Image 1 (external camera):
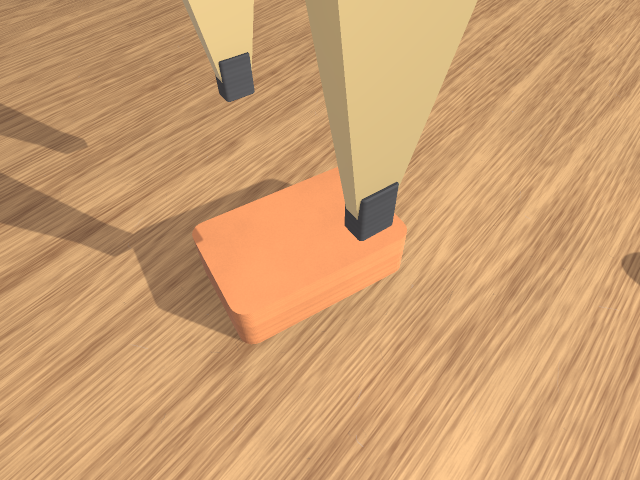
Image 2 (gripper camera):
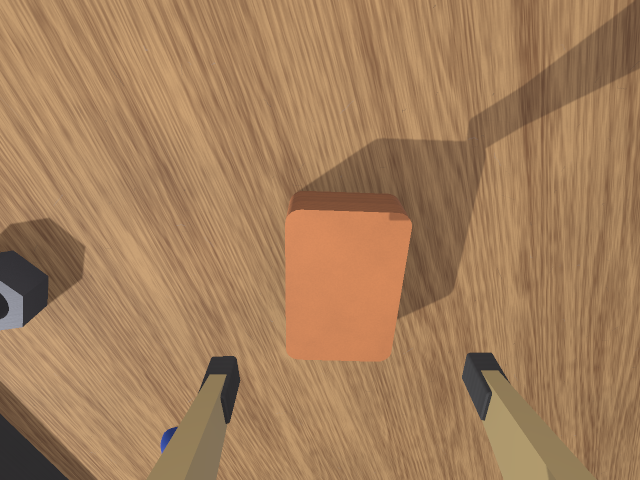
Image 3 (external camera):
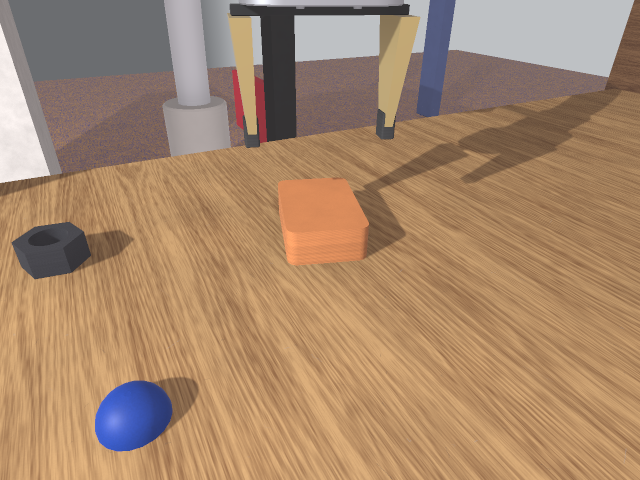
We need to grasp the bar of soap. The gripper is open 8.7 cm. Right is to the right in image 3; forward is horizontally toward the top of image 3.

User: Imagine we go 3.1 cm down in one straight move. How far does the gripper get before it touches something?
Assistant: All the way
